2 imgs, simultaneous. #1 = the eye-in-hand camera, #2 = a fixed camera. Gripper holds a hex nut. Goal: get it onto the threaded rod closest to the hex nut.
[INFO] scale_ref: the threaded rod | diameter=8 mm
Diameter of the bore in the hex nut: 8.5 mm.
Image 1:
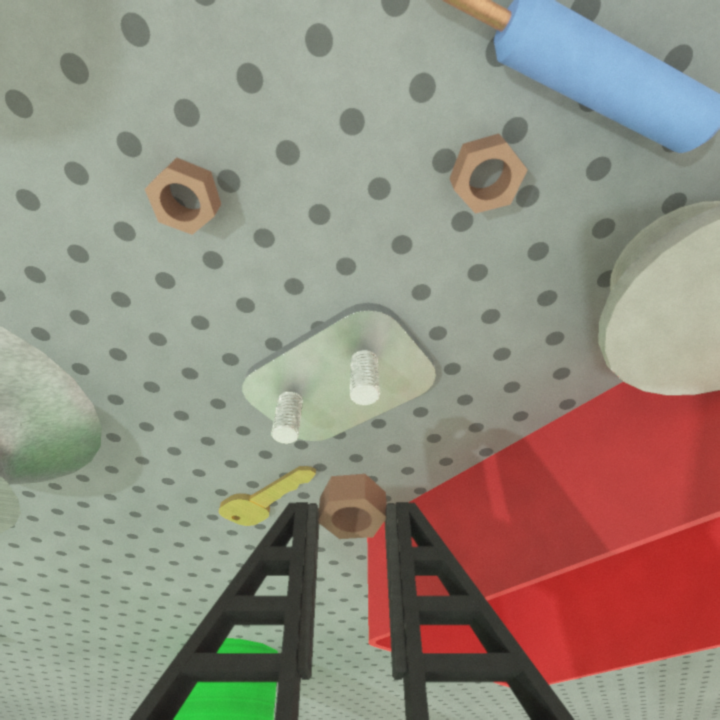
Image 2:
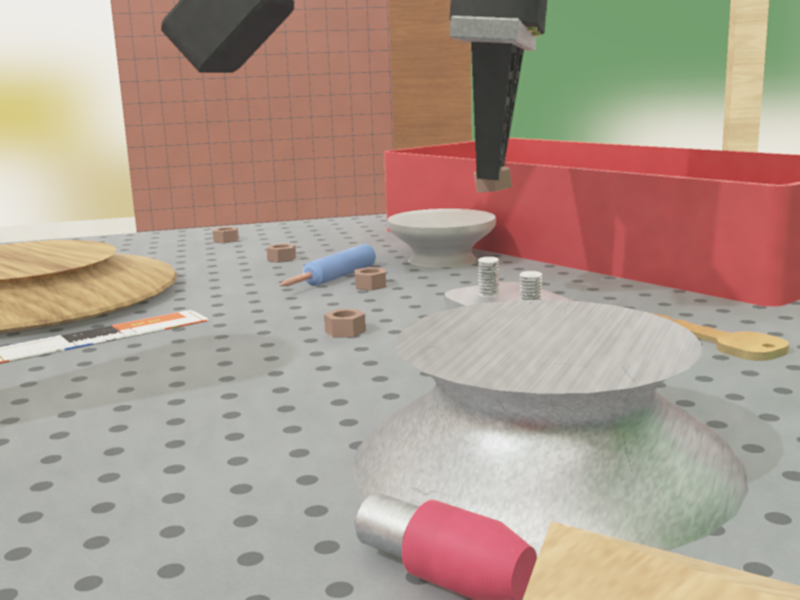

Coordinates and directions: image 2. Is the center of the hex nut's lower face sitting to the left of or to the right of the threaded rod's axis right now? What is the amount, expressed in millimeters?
2 mm right
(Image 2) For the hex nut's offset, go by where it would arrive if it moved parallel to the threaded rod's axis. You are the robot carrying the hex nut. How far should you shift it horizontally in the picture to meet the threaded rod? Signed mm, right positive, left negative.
-2 mm
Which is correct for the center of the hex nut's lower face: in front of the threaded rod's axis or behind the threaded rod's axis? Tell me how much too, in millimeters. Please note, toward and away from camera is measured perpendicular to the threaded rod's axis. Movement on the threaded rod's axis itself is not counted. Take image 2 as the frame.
3 mm in front
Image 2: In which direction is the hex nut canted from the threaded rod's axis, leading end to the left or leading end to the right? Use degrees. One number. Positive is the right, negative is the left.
7
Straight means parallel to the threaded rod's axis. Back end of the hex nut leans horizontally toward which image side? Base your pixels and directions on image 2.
Left
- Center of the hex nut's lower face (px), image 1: (352, 493)
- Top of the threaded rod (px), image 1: (364, 395)
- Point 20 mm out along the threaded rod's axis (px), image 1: (365, 458)
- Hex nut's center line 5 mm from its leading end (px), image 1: (351, 512)
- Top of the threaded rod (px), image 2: (488, 259)
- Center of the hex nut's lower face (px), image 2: (494, 188)
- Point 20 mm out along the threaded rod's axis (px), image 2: (488, 207)
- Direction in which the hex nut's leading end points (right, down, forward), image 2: [0.16, 0.95, 0.25]
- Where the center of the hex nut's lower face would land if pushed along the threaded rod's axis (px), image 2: (494, 261)
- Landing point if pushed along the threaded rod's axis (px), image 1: (354, 402)
